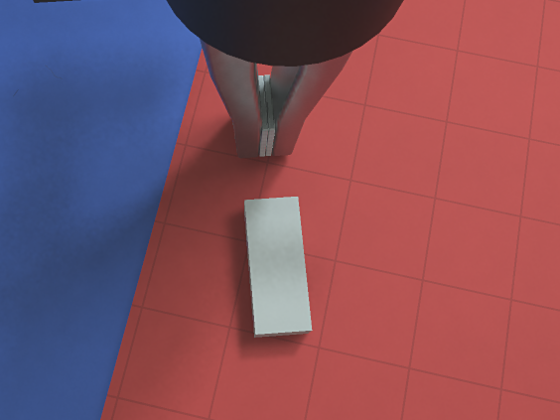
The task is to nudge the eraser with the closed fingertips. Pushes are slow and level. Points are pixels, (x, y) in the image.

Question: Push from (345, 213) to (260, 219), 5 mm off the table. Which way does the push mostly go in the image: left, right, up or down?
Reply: left

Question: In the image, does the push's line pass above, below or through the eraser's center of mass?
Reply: Above it

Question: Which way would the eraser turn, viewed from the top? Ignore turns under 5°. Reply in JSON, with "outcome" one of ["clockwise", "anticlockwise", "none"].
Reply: {"outcome": "anticlockwise"}
